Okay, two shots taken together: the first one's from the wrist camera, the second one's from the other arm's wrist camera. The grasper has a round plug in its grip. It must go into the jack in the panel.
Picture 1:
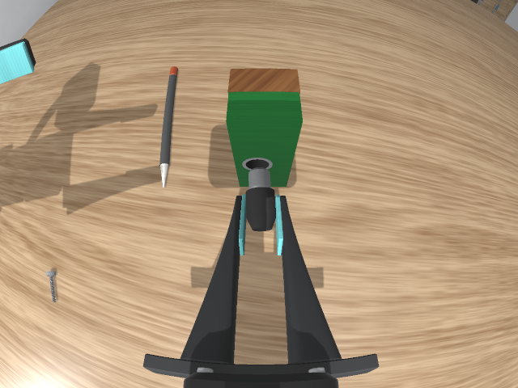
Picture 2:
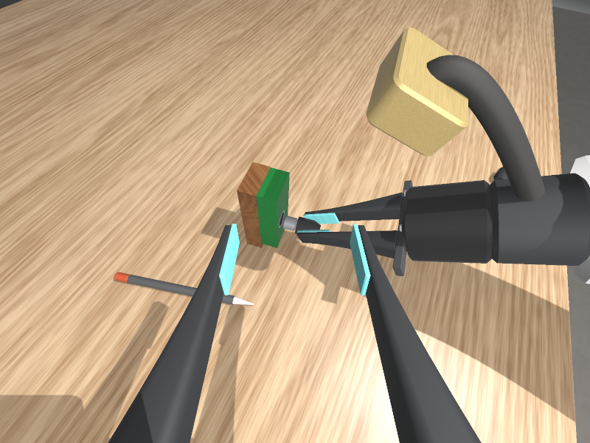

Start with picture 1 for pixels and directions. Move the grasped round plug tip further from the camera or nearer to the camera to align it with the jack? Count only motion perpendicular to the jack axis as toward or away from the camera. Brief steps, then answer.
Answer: Picture 1: leading end at [259, 170], jack at [257, 164]
Picture 2: leading end at [283, 221], jack at [281, 219]
Let g be the gap along the axis, d the offset away from picture 1's camera, and s the offset to the right in picture 1
s ≈ 1.0 mm
In picture 1 it looks 3.4 mm out along the axis: 0.89 g + 0.45 d = 3.4
In picture 2 it looks 2.0 mm across the axis (down is positive): 0.55 d - 0.83 s = 2.0
Solving: g = 1.2 mm, d = 5.1 mm
So: Nearer

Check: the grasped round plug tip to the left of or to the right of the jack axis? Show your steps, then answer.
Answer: Leading end at [259, 170], jack at [257, 164]
Gap along the axis ≈ 1.3 mm
Pushed straight in, it lands at [259, 168]
Its miss has a component of 1.6 px to the right
Scale that way ≈ 1.67 px/mm
Offset = 1.6 / 1.67 = 1.0 mm
So: Right

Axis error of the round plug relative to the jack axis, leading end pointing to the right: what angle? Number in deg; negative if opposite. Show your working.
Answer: Leading end at [259, 170]
30 mm back along its center line: [261, 218]
If it were straight, that would be at [258, 218]
The difference has a component of 2.7 px to the right
At about 1.77 px/mm, that's 2.7 / 1.77 = 1.5 mm
Its tail end leans asin(1.5 / 30) = 3° that way, so its leading end points to the left
So: -3

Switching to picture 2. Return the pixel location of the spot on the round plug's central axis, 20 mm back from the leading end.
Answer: [303, 226]

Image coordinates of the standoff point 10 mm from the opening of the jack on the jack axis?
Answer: [291, 221]

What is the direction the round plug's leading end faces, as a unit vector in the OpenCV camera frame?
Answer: [-0.97, -0.24, 0.08]

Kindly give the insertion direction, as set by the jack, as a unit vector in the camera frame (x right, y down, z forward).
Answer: [-0.95, -0.28, 0.13]

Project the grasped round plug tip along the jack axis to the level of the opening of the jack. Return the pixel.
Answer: [281, 221]

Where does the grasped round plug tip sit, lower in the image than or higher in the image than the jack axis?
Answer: Lower

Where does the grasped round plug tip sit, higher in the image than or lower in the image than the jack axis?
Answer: Lower

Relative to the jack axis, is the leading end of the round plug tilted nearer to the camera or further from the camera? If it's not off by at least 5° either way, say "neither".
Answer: neither
